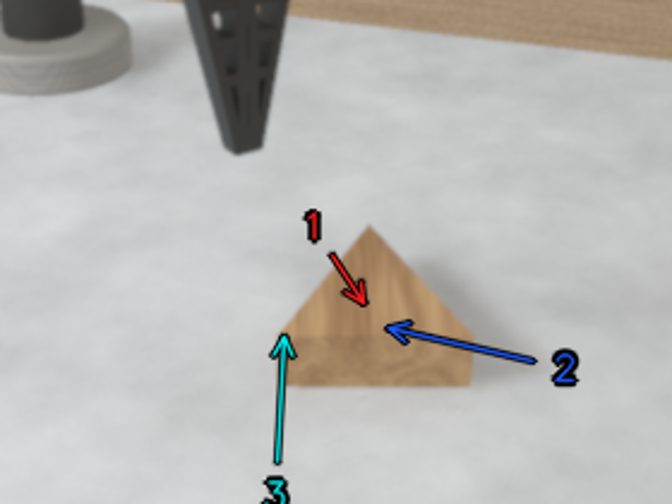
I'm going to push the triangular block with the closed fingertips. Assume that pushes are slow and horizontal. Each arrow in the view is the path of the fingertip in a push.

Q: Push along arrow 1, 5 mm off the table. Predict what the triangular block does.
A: It slides, and turns clockwise by about 20° (seen from above).
